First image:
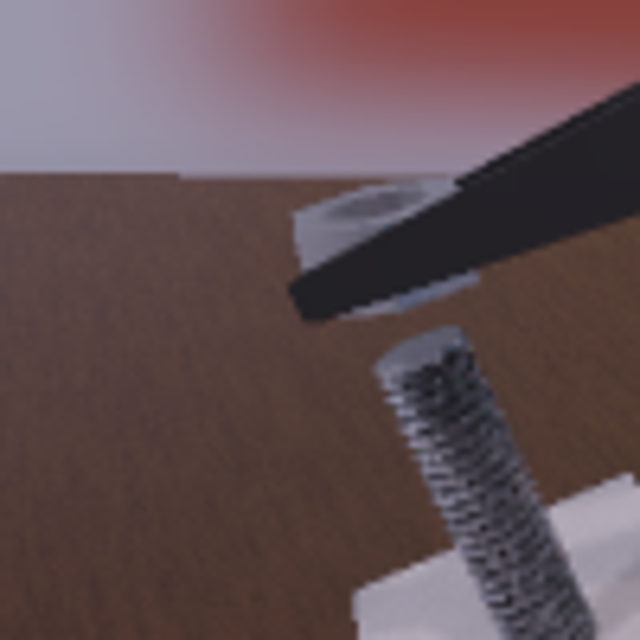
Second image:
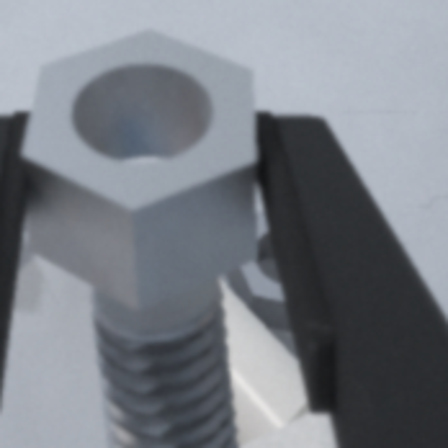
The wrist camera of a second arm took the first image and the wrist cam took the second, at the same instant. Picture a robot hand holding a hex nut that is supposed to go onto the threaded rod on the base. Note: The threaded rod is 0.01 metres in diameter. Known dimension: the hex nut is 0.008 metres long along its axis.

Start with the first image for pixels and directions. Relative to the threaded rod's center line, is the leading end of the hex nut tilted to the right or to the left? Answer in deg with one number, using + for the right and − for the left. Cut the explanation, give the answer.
-11
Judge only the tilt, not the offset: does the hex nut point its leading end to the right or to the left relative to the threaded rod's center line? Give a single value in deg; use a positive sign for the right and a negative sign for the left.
-11
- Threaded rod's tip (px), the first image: [419, 347]
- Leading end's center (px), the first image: [393, 289]
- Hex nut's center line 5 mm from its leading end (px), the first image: [382, 240]
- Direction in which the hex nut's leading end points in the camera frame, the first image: [0.18, 0.95, 0.24]
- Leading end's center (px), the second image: [146, 207]
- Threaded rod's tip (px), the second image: [155, 287]
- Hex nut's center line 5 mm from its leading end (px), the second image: [144, 151]
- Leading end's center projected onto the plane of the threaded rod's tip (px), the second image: [155, 288]
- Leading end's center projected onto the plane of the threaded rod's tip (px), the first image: [419, 347]
